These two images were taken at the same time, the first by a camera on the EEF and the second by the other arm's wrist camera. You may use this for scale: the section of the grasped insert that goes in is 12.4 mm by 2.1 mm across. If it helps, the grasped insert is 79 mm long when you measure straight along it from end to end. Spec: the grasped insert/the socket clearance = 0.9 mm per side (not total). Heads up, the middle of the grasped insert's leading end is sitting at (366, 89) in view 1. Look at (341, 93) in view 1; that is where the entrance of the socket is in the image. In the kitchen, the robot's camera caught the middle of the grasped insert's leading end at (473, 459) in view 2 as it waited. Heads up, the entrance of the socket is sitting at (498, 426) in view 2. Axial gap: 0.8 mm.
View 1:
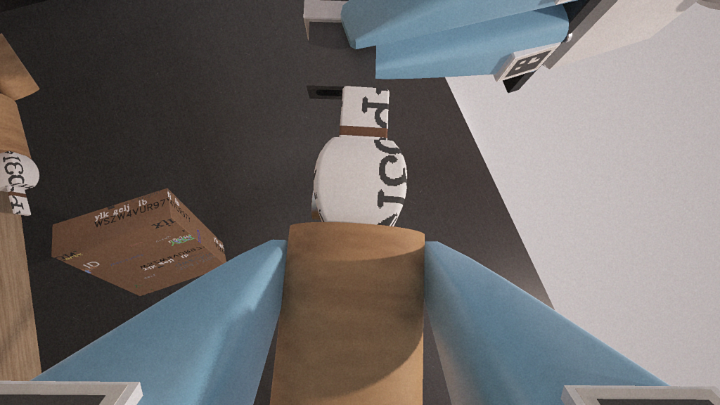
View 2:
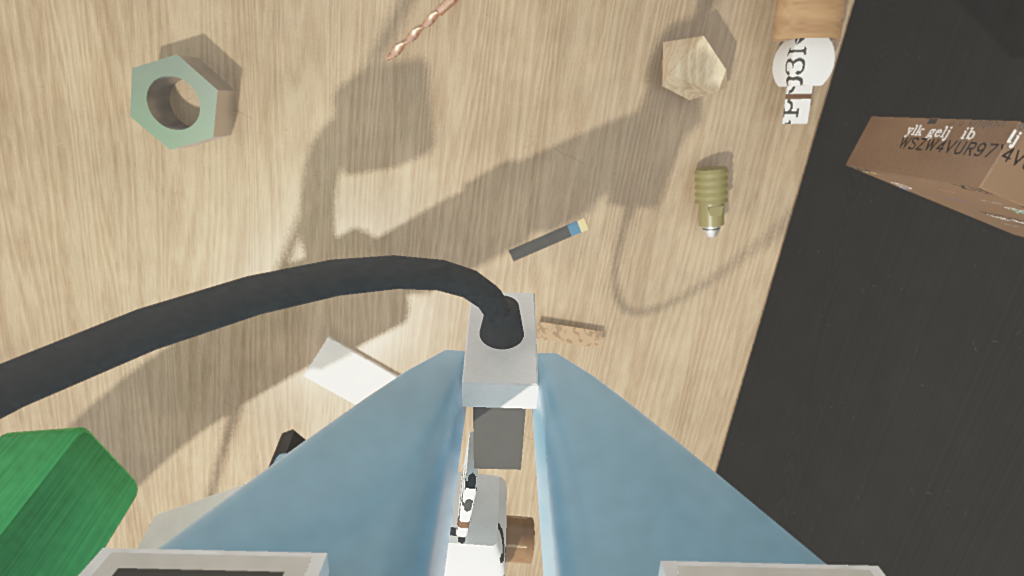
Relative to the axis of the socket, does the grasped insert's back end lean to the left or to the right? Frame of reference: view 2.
left

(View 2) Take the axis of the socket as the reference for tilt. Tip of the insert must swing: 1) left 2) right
1
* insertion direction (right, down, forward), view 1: [0.03, -0.99, 0.16]
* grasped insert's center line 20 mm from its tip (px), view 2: (463, 511)
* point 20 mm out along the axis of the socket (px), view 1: (338, 162)
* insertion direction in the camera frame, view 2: [0.03, -0.77, -0.63]
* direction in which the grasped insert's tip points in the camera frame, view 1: [0.06, -0.96, 0.28]
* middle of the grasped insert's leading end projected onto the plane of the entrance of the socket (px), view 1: (366, 86)
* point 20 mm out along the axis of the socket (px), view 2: (497, 483)
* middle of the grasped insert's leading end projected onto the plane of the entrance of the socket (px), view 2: (473, 456)

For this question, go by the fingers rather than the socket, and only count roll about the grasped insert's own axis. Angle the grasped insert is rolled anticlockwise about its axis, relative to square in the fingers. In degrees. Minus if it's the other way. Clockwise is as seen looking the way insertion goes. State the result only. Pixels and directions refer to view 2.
0

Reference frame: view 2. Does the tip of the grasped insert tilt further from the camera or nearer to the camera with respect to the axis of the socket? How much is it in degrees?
nearer, 2 degrees
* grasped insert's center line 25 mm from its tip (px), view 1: (360, 176)
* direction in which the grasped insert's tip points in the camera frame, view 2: [0.15, -0.74, -0.65]

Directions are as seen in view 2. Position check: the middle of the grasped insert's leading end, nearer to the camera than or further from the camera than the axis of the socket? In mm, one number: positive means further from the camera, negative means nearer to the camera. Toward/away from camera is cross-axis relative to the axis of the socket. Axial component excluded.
-6.7

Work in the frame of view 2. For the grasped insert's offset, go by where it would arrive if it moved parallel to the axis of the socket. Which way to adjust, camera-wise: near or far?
Far.

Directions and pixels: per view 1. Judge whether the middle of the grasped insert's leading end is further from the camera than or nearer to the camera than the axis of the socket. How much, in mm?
nearer, 4.7 mm
